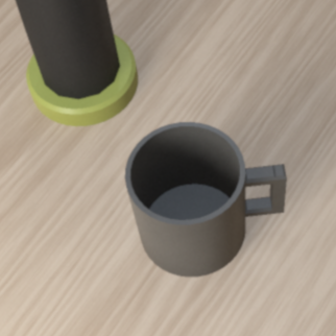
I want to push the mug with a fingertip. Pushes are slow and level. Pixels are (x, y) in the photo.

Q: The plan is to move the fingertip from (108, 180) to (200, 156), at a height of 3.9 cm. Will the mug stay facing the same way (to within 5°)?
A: No.
